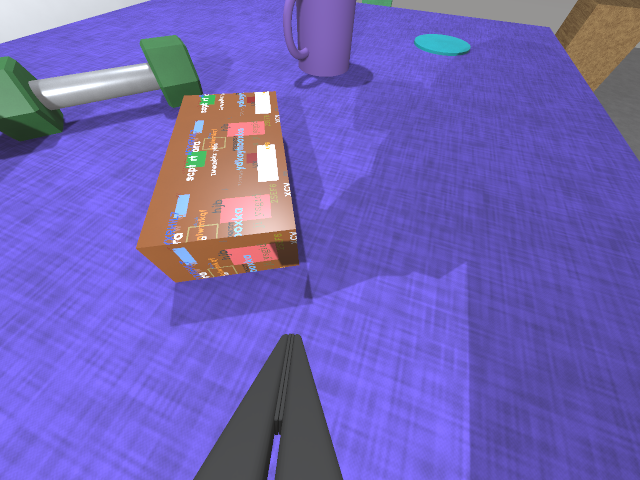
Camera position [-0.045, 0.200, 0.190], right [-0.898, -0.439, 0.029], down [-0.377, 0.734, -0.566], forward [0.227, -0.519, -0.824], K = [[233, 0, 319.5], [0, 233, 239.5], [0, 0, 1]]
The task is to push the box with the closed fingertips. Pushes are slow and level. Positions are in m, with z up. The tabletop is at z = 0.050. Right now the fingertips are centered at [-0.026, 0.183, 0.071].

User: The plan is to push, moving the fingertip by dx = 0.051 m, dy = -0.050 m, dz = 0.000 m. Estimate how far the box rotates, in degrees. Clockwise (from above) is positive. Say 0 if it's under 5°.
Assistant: 0

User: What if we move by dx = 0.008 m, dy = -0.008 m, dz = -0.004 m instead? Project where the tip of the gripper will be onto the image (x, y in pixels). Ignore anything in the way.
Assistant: [287, 318]

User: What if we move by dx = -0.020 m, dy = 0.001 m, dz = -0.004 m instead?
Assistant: [328, 363]

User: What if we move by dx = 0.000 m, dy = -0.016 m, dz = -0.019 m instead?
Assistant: [308, 318]

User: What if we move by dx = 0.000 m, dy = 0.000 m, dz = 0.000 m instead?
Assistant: [292, 338]
